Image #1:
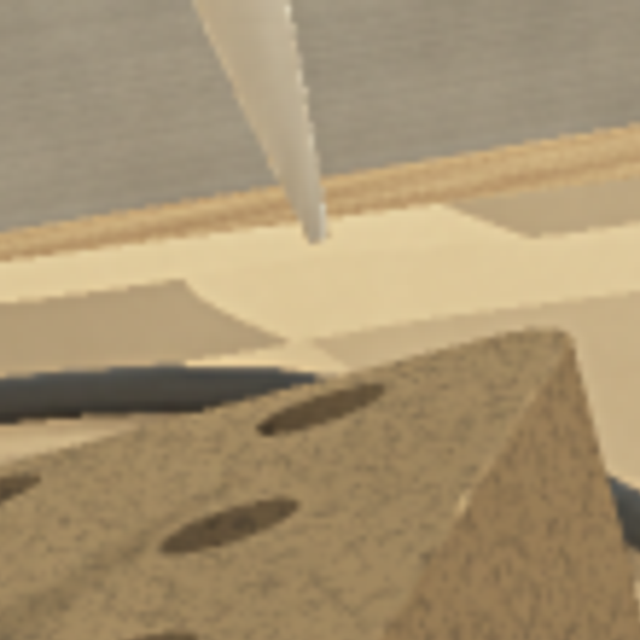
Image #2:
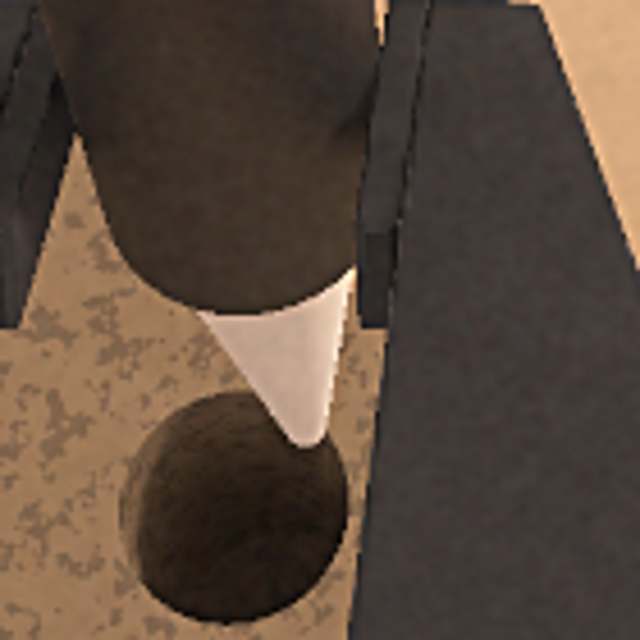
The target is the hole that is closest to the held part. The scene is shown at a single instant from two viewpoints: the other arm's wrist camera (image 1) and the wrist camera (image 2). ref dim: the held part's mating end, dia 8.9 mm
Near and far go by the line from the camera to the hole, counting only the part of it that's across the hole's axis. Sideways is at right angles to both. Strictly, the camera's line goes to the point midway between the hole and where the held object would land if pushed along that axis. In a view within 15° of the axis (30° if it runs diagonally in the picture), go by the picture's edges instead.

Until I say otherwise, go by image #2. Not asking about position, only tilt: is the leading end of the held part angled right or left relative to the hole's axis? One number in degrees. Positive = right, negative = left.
-1
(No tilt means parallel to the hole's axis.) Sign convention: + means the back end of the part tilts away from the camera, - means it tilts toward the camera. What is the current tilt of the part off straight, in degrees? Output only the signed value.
+4
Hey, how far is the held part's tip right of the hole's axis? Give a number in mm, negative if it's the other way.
4
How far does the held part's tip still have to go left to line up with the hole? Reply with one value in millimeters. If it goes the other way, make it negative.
4
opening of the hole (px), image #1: x=320, y=409
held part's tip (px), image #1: x=319, y=240
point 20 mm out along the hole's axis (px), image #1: x=252, y=165
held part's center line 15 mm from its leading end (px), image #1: x=260, y=55
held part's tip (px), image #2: x=306, y=426
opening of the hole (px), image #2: x=234, y=505
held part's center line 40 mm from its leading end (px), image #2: x=216, y=28
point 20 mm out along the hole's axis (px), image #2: x=187, y=381
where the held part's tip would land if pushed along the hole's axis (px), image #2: x=327, y=500
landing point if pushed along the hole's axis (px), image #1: x=360, y=389
